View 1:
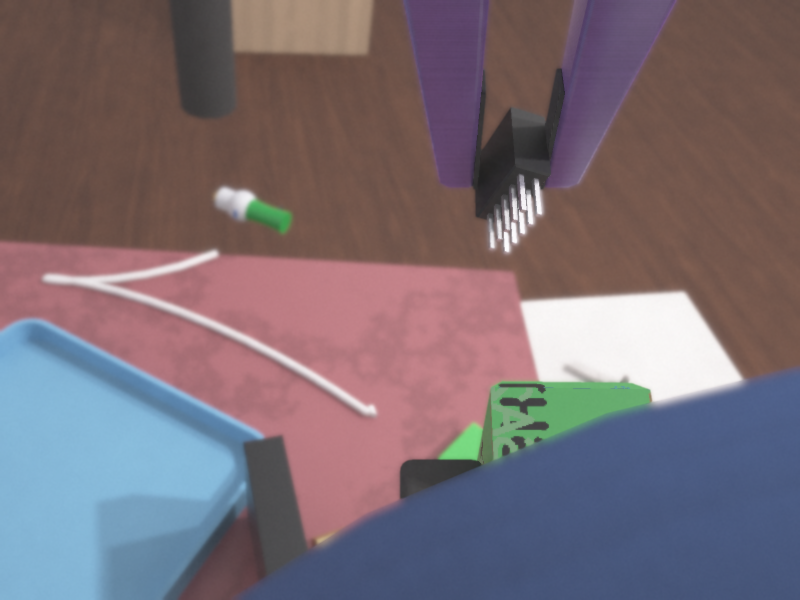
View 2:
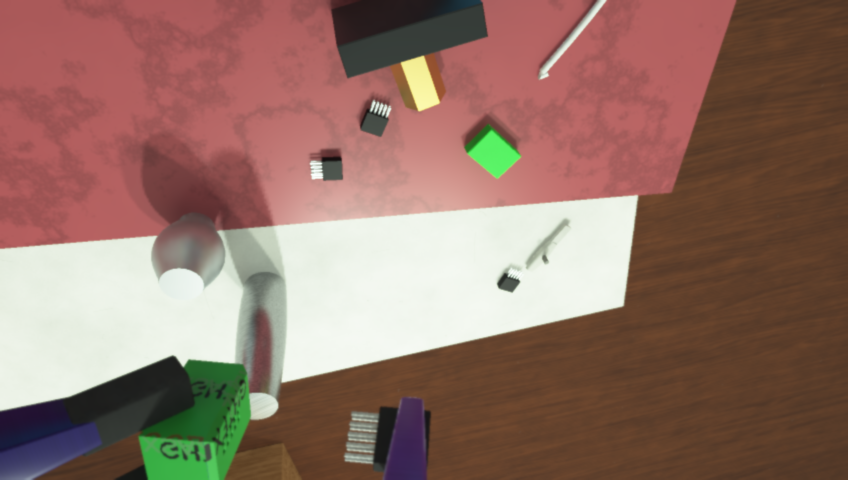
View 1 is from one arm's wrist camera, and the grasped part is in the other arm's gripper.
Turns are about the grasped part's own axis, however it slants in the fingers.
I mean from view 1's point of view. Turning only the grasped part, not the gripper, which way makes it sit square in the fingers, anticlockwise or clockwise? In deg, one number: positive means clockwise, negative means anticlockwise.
-22
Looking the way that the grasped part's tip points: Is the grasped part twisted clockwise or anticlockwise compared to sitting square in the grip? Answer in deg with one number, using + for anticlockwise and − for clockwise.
22
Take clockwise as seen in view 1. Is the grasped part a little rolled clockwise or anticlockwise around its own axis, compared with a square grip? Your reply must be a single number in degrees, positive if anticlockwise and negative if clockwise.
-22
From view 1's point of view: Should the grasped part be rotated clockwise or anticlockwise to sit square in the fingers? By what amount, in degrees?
anticlockwise, 22°
